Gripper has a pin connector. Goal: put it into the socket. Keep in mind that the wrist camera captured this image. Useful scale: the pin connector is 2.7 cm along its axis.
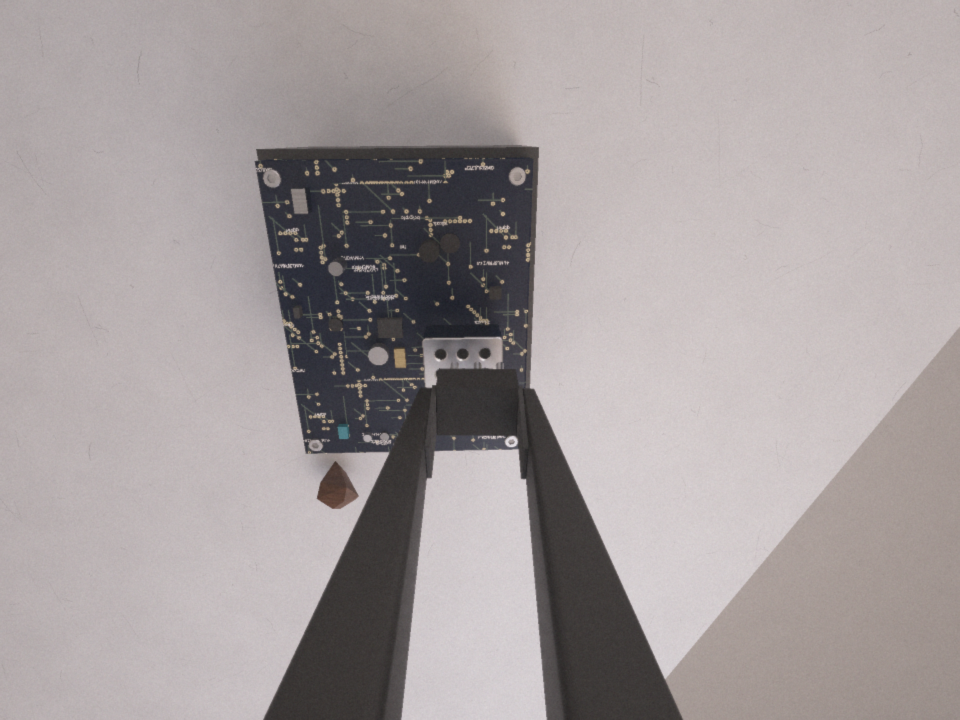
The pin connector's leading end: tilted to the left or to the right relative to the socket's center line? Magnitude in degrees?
right, 1°
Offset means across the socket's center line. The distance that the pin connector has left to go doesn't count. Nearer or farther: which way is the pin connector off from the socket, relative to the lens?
Farther
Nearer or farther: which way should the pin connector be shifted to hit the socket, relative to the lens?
Nearer
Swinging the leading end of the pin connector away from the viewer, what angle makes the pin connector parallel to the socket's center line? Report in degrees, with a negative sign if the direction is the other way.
-2
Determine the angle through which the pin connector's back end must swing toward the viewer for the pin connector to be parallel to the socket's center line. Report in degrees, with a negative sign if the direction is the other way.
-2
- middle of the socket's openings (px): (463, 364)
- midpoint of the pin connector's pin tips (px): (477, 376)
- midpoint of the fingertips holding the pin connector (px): (477, 400)
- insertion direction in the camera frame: [-0.03, -0.40, 0.92]
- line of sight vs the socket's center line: 24°
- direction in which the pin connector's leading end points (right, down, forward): [0.00, -0.37, 0.93]
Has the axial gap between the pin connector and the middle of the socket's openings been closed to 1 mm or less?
no
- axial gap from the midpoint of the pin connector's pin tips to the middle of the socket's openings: 0.0056 m
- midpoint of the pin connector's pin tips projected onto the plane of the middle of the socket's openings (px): (477, 369)
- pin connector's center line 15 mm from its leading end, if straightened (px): (478, 395)
